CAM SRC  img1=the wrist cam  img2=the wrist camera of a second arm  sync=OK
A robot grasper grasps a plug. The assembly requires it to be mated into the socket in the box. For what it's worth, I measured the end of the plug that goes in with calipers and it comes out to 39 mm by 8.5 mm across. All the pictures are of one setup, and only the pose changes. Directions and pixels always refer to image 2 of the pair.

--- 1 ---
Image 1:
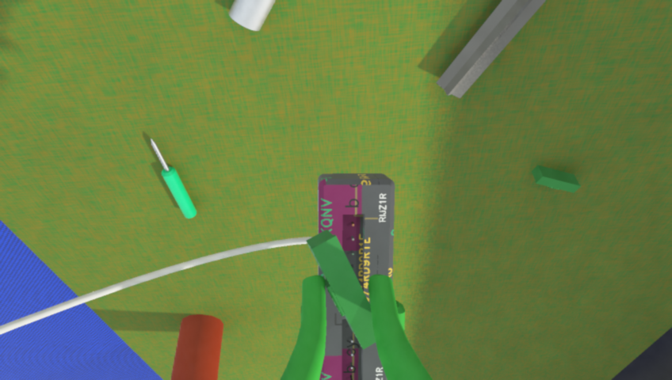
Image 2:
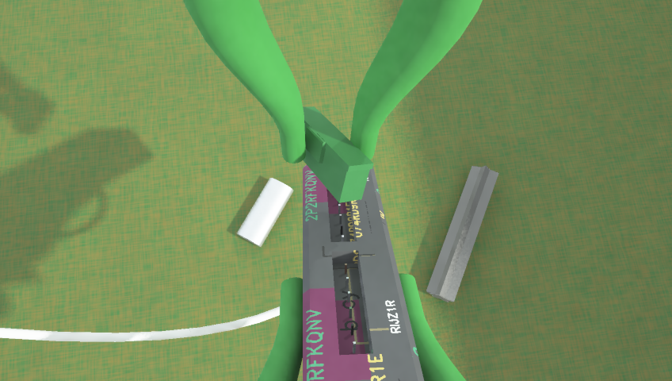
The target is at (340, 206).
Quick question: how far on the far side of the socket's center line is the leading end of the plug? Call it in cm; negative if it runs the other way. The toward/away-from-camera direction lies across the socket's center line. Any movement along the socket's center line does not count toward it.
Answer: -0.17
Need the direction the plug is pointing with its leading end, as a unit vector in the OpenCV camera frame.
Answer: [-0.19, 0.82, 0.54]

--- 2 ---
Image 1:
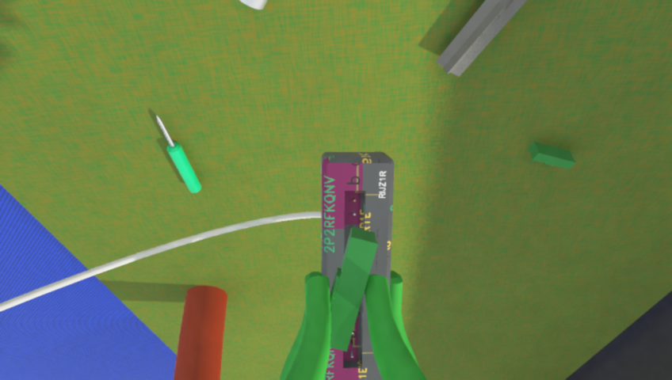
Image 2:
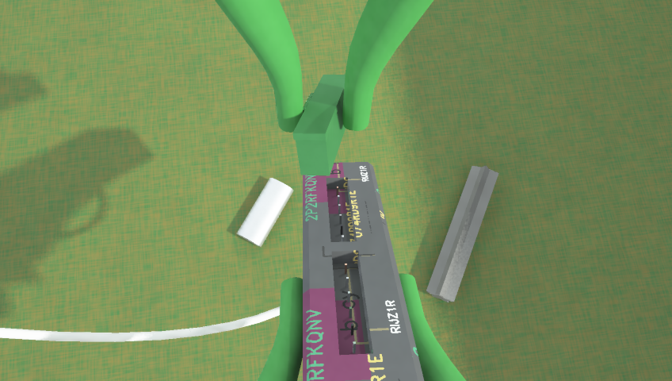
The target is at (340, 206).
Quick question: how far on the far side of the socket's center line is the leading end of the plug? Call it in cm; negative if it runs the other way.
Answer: -0.66
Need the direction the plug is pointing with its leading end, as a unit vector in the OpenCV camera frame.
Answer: [0.08, 0.80, 0.59]

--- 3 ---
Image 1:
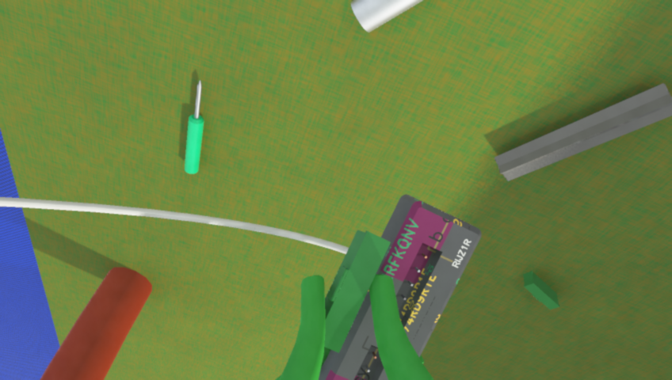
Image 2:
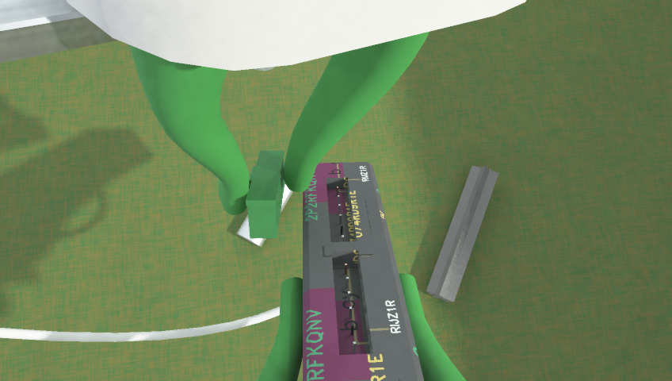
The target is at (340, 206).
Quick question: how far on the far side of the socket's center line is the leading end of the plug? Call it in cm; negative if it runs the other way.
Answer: -0.48
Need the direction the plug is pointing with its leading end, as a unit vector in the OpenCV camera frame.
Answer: [-0.02, 0.89, 0.46]

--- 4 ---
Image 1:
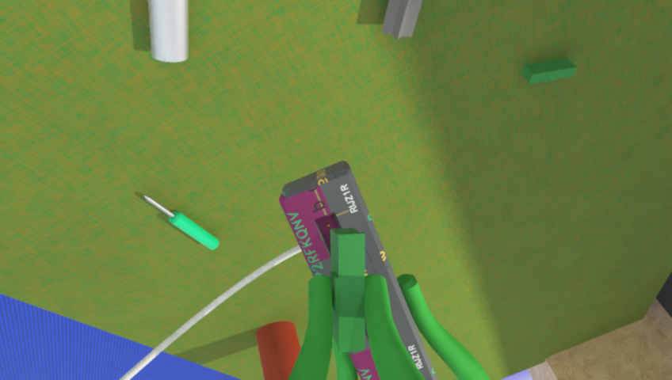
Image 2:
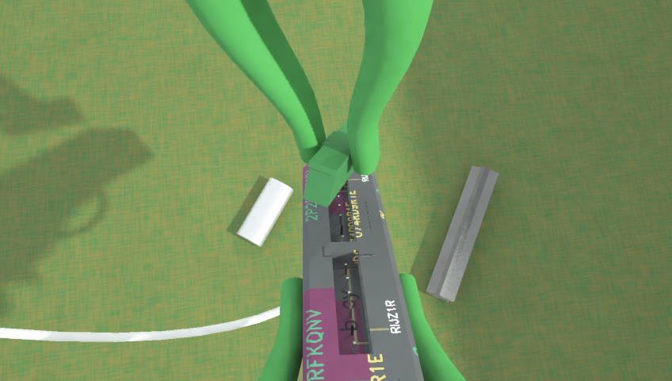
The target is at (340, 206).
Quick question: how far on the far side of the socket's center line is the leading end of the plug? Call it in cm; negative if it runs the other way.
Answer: -0.19
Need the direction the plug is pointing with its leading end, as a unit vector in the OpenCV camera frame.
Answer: [-0.20, 0.82, 0.53]

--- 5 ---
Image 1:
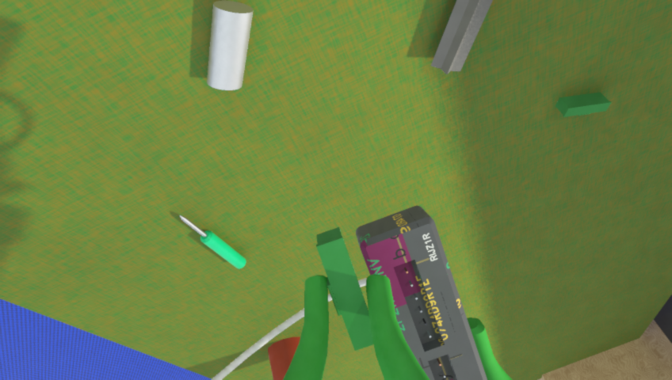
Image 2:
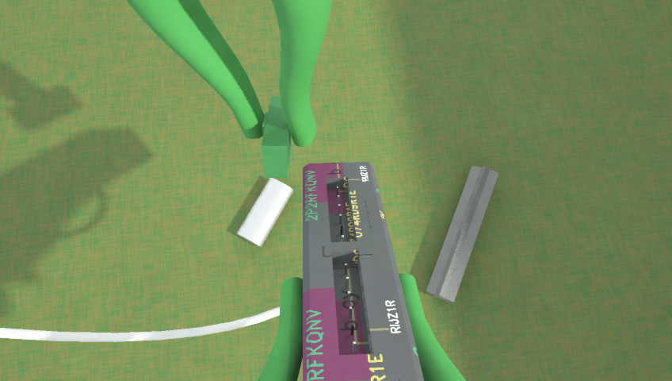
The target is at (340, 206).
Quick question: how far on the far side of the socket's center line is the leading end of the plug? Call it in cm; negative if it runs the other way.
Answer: 2.64
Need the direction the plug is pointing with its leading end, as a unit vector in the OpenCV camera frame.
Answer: [-0.02, 0.80, 0.60]

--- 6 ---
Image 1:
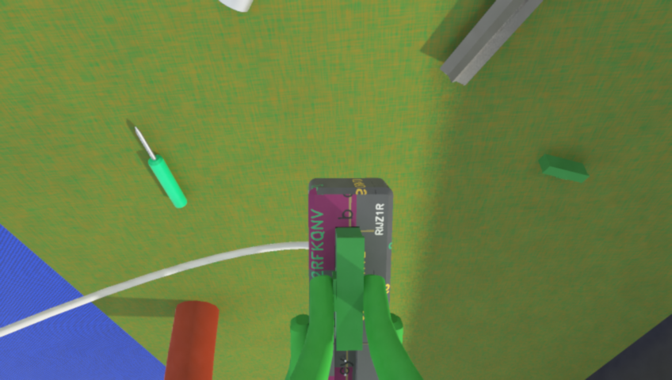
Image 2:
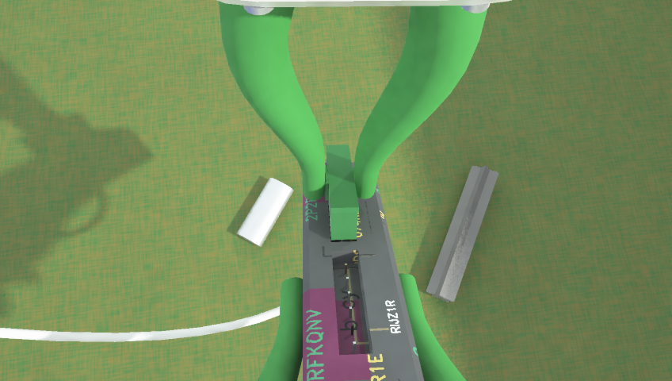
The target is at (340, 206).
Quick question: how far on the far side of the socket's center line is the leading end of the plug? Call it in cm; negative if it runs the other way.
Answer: 0.00
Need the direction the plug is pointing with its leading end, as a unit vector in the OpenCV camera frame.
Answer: [0.00, 0.81, 0.58]
